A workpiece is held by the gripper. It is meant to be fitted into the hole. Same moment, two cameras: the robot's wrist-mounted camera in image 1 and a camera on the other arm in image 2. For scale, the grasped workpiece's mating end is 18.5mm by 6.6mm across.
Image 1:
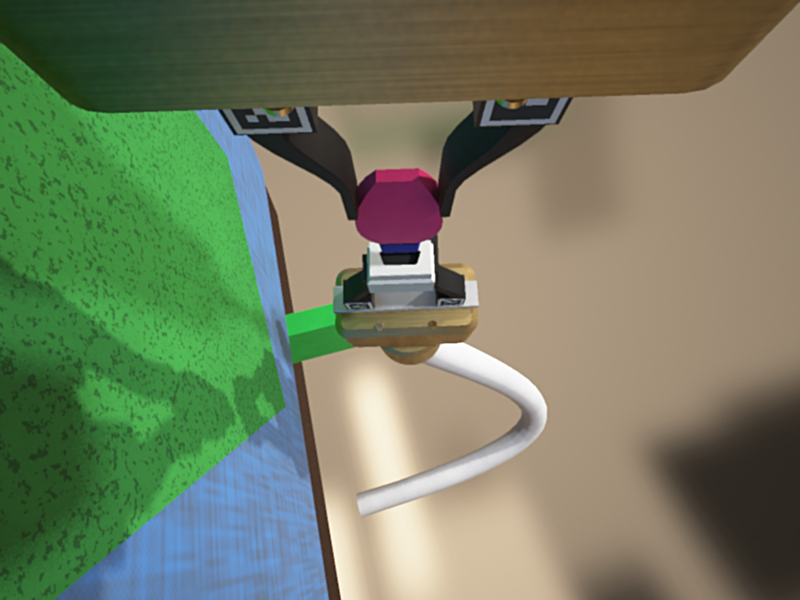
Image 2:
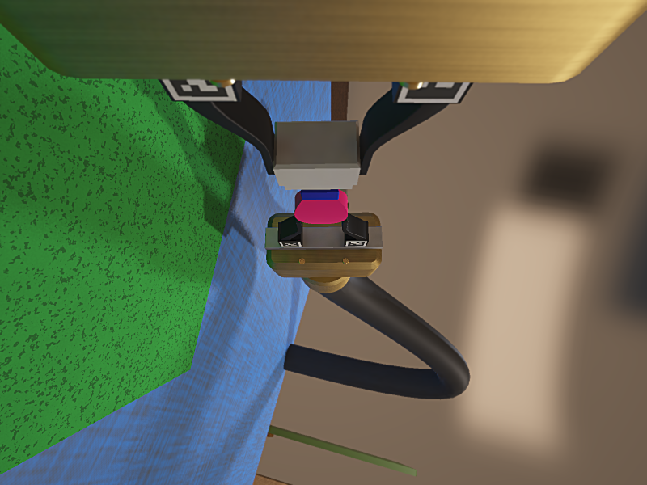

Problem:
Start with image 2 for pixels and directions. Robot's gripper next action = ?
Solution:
It's lined up and straight, so guide it straight in.
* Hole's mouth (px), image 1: (400, 258)
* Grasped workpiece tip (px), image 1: (399, 245)
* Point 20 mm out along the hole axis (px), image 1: (399, 240)
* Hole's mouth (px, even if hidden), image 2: (318, 172)
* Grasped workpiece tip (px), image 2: (319, 186)
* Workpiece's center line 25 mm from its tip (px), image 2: (321, 204)
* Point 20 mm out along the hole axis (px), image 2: (320, 190)
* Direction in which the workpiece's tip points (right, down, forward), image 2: [-0.02, -0.24, -0.97]
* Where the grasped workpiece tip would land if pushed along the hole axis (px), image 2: (318, 172)
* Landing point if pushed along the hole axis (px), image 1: (400, 258)
